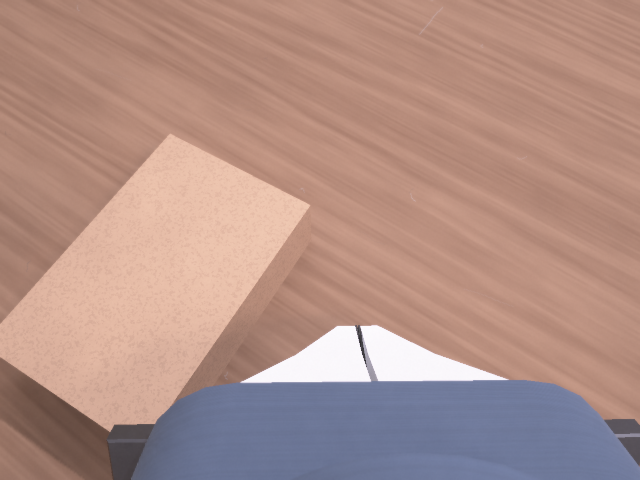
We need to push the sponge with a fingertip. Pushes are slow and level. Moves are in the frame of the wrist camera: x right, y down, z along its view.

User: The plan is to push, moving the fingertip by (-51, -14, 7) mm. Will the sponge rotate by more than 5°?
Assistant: No
